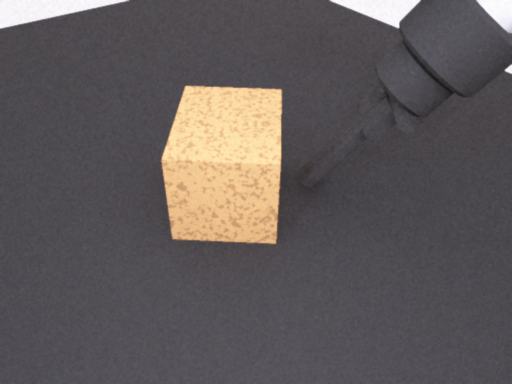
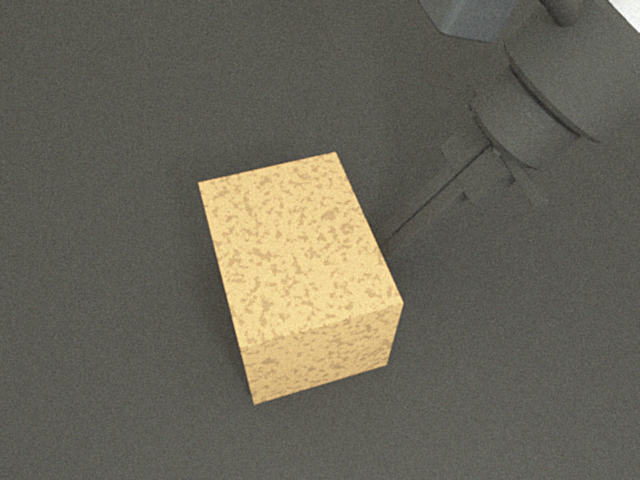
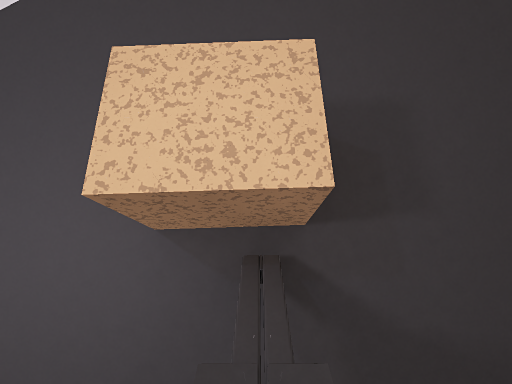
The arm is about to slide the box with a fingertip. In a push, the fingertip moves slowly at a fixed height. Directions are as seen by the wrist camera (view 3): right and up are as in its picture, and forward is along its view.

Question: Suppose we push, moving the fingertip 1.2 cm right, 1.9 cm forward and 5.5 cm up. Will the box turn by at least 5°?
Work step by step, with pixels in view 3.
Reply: The push goes from (261, 261) to (277, 174).
In view 3, it goes mostly up.
The center of mass is at (222, 148). Projected to the push's height, it's at (228, 169).
The push's line passes right of the center of mass.
Pushing up, right of the center of mass, turns it counterclockwise.
Answer: Yes

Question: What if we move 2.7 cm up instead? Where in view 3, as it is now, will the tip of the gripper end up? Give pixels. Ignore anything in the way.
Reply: (261, 217)

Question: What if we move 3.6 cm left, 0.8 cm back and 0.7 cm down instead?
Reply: (199, 278)

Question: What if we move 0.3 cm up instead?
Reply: (261, 257)

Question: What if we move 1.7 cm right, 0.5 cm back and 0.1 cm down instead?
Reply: (289, 265)
